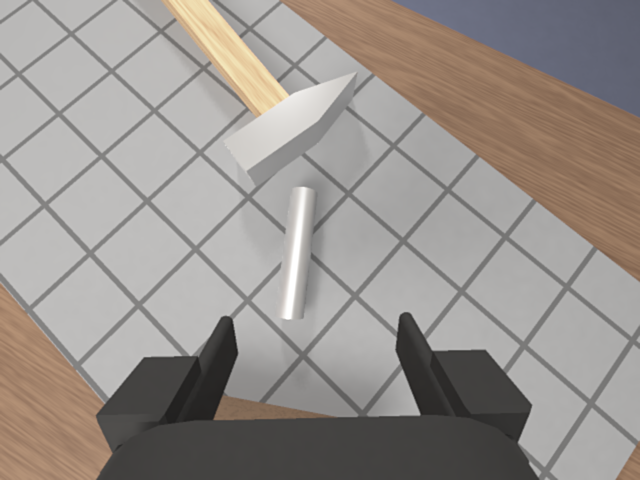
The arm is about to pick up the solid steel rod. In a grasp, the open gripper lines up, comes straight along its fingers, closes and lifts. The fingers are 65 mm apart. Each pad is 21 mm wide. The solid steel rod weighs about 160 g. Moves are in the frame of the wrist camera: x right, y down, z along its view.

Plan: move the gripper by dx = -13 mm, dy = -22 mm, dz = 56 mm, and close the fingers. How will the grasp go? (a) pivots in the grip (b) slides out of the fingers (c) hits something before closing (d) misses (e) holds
e

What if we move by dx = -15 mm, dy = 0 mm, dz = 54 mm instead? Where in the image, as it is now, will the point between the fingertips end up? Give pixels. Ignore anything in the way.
[293, 300]

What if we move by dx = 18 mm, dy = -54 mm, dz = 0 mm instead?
[360, 200]
